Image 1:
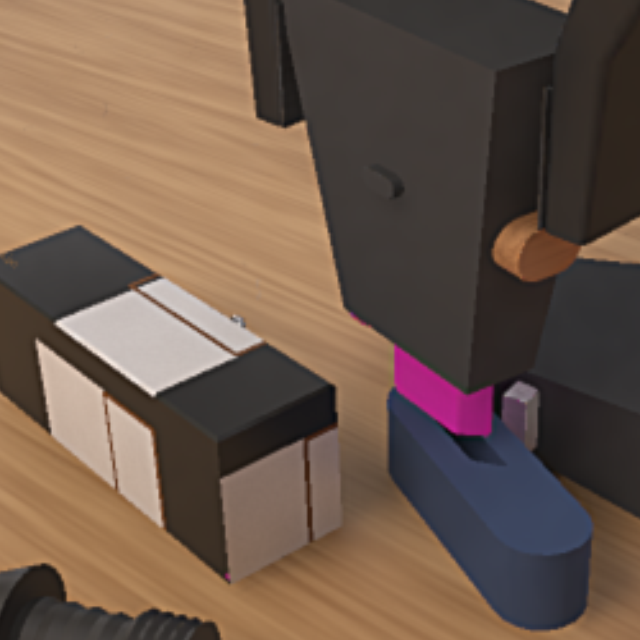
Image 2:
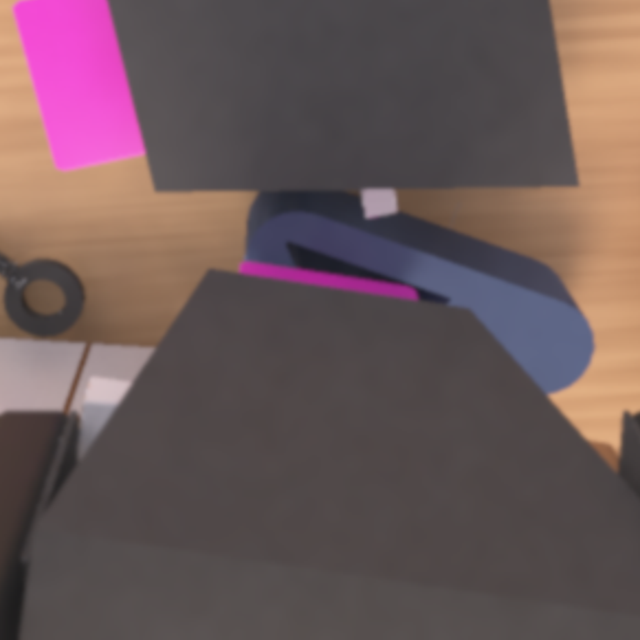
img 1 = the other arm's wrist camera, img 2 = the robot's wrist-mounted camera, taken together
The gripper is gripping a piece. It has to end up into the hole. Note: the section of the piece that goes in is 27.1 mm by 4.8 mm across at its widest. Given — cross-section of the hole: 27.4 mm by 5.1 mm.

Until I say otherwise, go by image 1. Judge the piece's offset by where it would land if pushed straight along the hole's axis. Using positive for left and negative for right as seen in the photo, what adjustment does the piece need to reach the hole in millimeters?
-4.3 mm

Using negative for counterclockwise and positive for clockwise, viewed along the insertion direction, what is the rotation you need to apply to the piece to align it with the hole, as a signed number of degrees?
+11.1°

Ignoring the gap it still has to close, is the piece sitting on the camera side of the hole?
No
